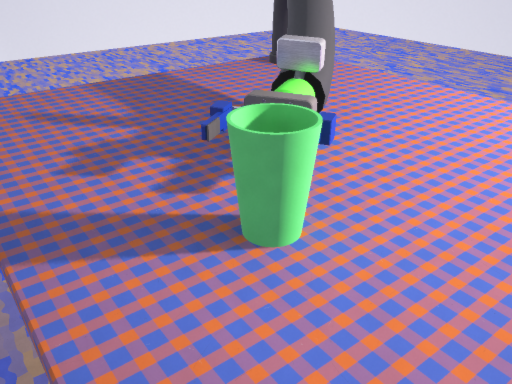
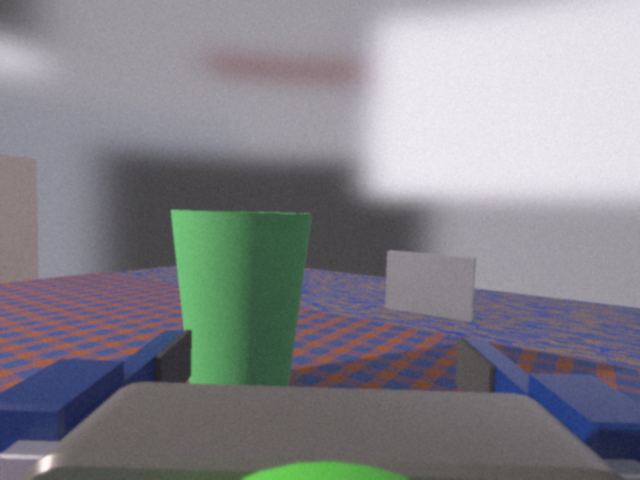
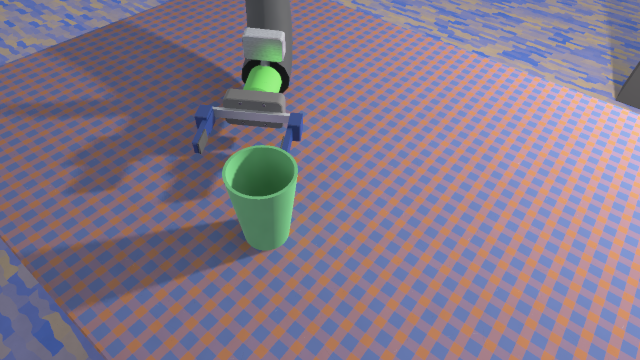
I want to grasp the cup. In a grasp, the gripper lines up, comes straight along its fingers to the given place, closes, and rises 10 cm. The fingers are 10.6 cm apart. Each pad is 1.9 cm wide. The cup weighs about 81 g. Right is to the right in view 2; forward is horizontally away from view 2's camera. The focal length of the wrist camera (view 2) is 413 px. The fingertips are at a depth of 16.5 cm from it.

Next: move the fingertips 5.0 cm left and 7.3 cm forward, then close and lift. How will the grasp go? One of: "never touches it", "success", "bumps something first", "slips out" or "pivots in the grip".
success

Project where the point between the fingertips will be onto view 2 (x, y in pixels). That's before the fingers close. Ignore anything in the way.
(236, 310)

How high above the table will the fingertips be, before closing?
5.5 cm

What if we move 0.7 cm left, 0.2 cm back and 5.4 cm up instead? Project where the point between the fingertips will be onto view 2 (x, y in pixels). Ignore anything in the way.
(310, 220)

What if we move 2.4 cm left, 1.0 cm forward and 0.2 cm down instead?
(268, 350)

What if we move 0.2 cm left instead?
(319, 356)

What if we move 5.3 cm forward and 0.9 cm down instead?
(322, 338)
